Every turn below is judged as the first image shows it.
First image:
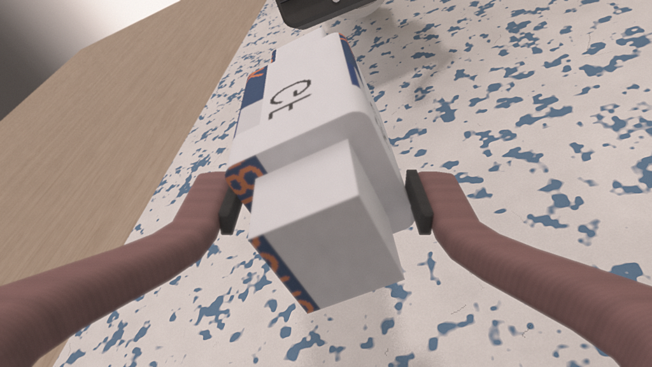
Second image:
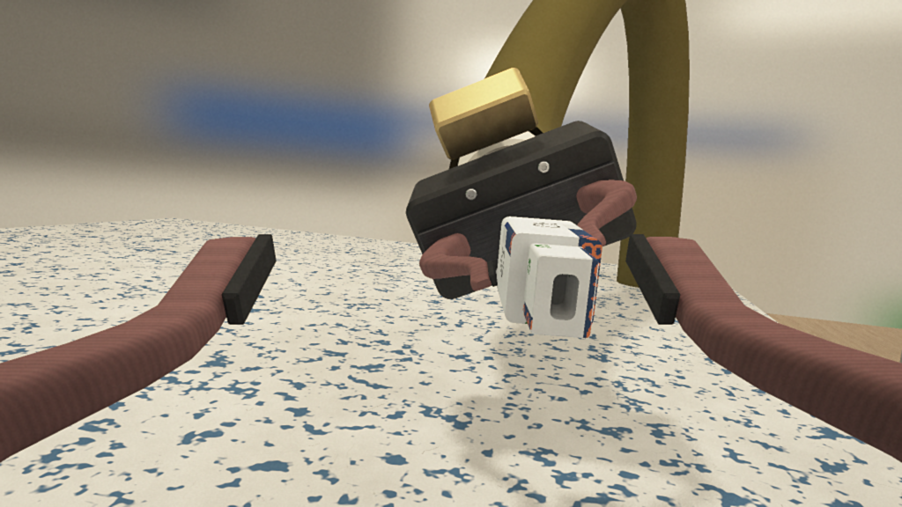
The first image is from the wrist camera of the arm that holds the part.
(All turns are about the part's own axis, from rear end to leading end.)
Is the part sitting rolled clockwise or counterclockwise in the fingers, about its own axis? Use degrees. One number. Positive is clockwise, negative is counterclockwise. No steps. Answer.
-25
